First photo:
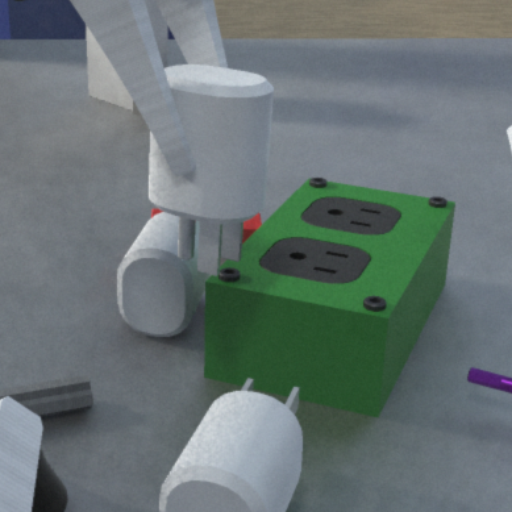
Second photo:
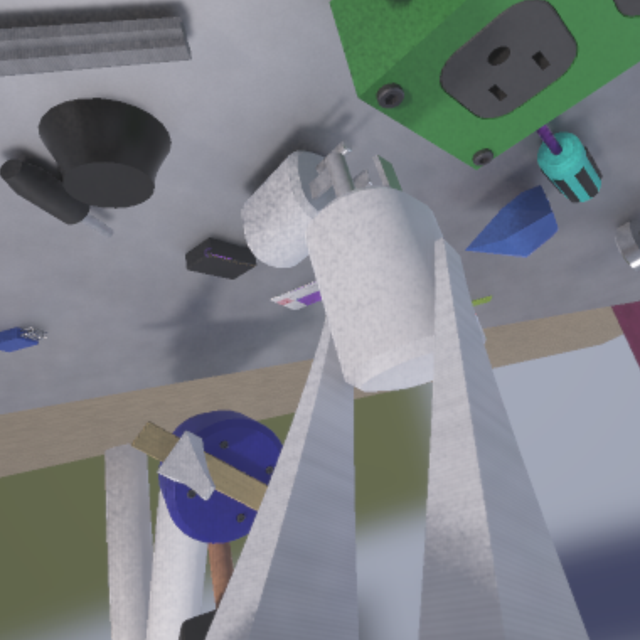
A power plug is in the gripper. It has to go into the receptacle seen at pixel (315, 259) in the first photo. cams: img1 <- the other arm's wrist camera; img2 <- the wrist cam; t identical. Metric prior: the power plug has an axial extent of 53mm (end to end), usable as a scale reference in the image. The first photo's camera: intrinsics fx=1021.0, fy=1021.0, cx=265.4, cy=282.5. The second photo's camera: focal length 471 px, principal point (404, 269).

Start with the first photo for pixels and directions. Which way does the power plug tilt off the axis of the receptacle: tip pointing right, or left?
Left
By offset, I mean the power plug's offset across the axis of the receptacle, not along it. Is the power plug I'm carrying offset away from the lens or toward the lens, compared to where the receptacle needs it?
It's offset toward the lens.
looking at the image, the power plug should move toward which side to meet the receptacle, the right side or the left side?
the right side
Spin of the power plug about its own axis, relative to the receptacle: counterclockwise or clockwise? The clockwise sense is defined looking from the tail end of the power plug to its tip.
Clockwise
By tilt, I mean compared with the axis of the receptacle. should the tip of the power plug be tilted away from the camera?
yes
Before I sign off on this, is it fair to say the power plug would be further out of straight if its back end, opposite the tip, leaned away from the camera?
Yes
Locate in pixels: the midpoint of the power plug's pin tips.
(203, 262)
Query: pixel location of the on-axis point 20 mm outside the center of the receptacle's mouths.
(319, 200)
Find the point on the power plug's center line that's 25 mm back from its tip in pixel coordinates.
(208, 177)
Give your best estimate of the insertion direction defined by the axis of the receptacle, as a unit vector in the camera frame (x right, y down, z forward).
[-0.04, 0.90, 0.44]
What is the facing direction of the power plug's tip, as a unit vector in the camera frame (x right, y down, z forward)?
[-0.07, 0.92, 0.39]
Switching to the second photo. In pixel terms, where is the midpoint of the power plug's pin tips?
(350, 166)
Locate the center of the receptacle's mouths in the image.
(510, 67)
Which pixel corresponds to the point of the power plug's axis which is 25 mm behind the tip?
(380, 252)
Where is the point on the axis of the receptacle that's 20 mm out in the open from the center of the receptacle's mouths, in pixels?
(540, 131)
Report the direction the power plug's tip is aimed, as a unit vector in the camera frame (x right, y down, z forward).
[-0.32, -0.86, 0.39]
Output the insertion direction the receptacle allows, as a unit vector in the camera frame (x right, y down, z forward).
[-0.26, -0.89, 0.37]
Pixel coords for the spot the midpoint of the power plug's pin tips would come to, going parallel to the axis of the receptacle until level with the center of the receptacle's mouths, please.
(340, 129)
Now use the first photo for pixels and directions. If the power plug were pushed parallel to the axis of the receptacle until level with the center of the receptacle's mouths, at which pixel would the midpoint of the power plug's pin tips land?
(203, 298)
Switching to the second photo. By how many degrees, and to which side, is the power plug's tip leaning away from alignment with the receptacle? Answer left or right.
4 degrees, left
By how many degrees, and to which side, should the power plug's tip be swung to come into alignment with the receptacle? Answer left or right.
4 degrees, right
